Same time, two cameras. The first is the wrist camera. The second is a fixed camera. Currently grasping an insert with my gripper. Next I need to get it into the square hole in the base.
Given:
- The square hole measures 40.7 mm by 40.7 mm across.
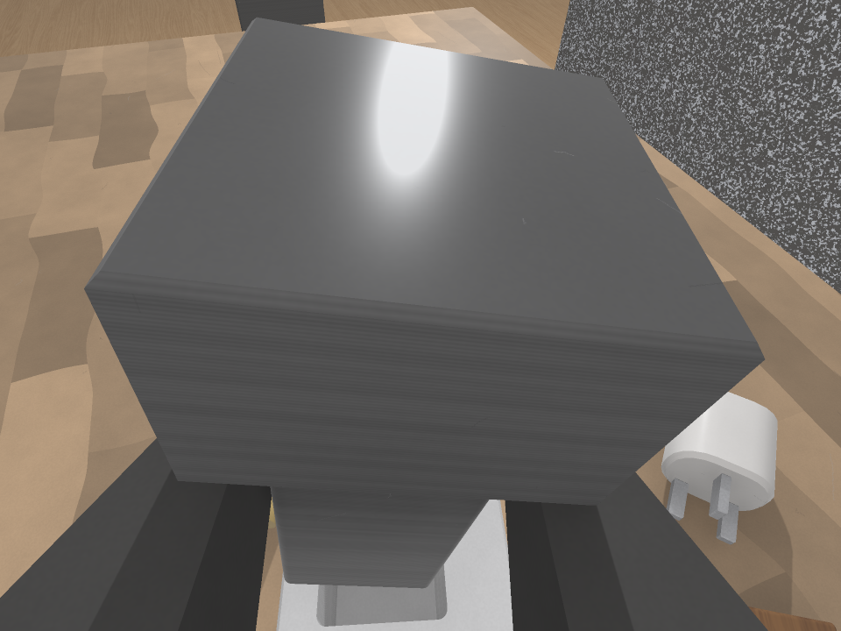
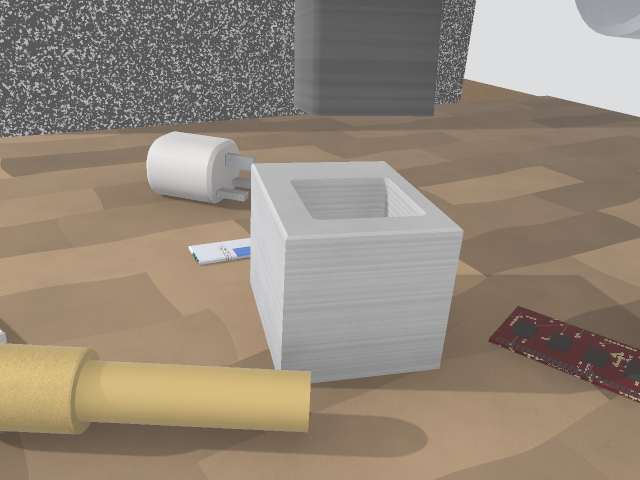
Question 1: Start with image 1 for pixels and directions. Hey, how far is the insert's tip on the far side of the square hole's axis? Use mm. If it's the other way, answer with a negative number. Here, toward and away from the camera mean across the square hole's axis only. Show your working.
Image 1: tip at (363, 511), square hole at (382, 552)
Image 2: tip at (359, 110), square hole at (354, 196)
Let g be the gap along the axis, d the offset away from image 1's camera, and s the offset to the right in image 1
s ≈ -3.9 mm
In image 1 it looks 11.4 mm out along the axis: 0.27 g + 0.96 d + 0.04 s = 11.4
In image 2 it looks 28.5 mm out along the axis: 0.94 g - 0.16 d + 0.3 s = 28.5
Solving: g = 32.1 mm, d = 3.0 mm
So: 3.0
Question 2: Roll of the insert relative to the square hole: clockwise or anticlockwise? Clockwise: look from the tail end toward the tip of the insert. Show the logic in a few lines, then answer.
Across its tip, its midline runs from (294, 507) to (429, 514)
Matched to the square hole, that would run from (294, 511) to (429, 511)
So it's rolled about 3° clockwise
So: clockwise
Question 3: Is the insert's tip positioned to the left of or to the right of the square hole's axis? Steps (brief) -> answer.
Tip at (363, 511), square hole at (382, 552)
Gap along the axis ≈ 32.1 mm
Pushed straight in, it lands at (369, 545)
Its miss has a component of 11.8 px to the left
Scale that way ≈ 3.02 px/mm
Offset = 11.8 / 3.02 = 3.9 mm
So: left
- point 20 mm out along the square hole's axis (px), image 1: (379, 533)
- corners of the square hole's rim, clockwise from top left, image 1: (324, 494), (437, 489), (448, 619), (315, 627)
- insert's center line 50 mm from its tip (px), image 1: (381, 426)
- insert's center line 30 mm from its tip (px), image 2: (363, 15)
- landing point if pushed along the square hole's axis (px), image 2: (351, 200)
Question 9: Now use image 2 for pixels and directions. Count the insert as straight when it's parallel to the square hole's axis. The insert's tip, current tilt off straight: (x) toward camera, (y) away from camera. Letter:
x
